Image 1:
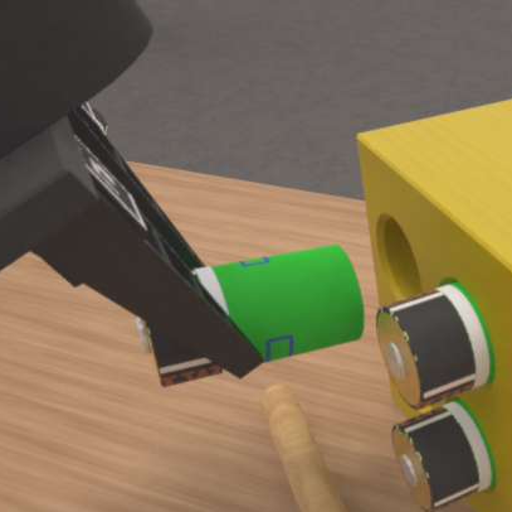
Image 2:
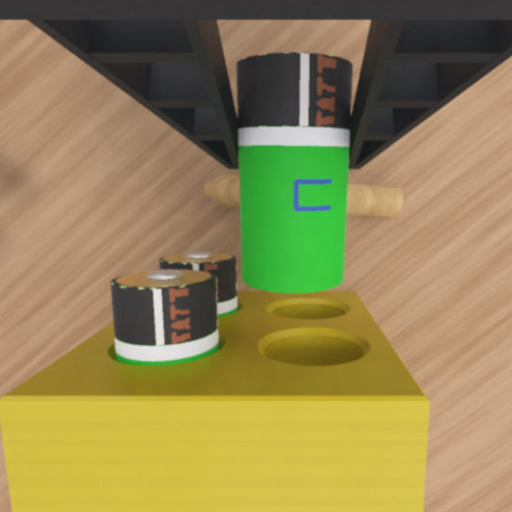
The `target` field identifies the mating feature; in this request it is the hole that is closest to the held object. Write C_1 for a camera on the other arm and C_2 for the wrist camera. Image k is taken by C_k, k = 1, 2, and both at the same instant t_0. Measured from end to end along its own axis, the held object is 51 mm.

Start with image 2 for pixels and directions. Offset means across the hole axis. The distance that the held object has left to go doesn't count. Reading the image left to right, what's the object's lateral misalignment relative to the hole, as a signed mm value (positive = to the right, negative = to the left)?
-5.5 mm
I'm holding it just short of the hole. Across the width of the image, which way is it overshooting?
To the left.
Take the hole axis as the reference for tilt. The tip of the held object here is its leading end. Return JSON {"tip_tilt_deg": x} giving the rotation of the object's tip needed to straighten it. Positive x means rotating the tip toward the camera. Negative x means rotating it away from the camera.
{"tip_tilt_deg": 5.8}
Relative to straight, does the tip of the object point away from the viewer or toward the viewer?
away
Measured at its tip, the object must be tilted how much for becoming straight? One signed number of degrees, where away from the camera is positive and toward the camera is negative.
-5.8°
